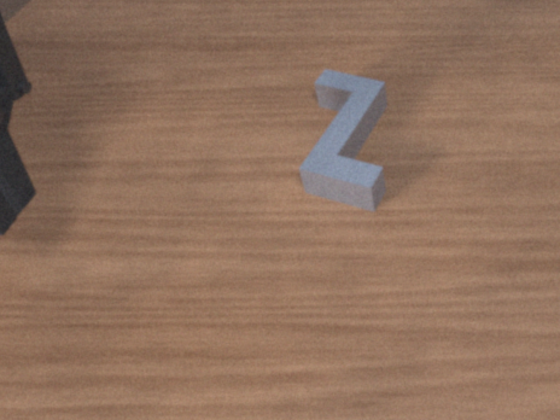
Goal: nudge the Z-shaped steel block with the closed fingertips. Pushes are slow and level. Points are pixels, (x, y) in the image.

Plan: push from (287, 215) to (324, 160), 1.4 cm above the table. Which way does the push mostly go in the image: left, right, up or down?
up

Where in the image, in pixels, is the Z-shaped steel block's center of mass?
(347, 133)

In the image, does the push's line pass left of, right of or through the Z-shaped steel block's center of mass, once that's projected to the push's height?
Through it

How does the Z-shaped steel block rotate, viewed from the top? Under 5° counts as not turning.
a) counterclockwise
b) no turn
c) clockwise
b
